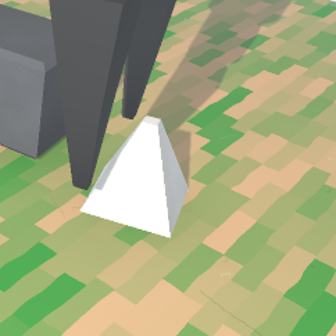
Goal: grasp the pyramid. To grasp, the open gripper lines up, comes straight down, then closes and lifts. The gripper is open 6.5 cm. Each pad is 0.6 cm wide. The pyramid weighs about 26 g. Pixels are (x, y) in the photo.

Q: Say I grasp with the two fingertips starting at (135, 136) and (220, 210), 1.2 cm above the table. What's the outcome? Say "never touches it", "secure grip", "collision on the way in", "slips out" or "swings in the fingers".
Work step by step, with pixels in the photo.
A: Way in: clear.
The fingers overlap it by 1.0 cm from their tips.
They meet a corner or a slope.
That's too steep for friction to hold.
Answer: slips out
